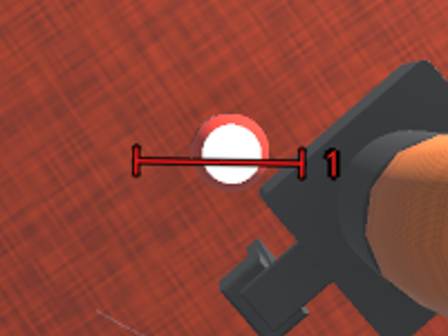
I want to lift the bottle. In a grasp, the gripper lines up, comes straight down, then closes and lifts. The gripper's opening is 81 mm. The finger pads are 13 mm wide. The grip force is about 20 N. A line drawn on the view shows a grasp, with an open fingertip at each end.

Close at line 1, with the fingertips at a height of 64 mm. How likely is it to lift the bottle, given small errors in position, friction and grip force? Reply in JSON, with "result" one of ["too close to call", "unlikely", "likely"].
{"result": "likely"}
